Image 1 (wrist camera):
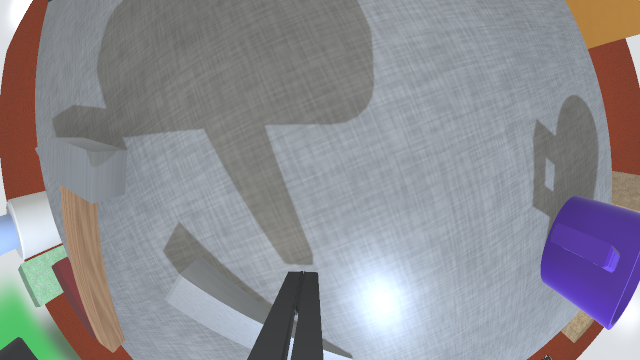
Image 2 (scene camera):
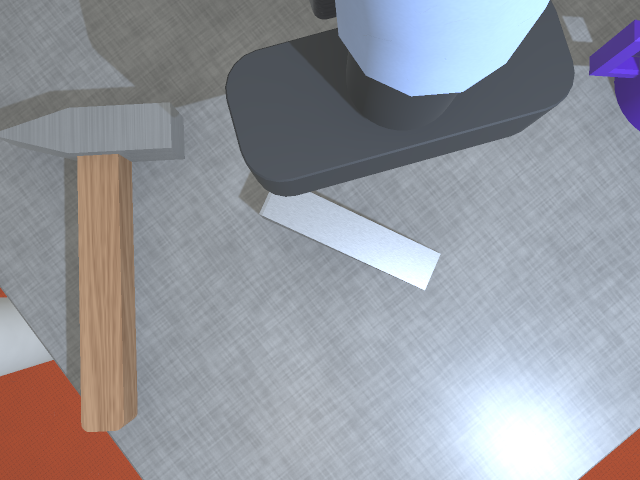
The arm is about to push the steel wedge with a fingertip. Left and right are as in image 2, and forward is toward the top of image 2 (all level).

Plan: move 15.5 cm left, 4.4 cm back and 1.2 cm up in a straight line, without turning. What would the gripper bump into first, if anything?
The steel wedge
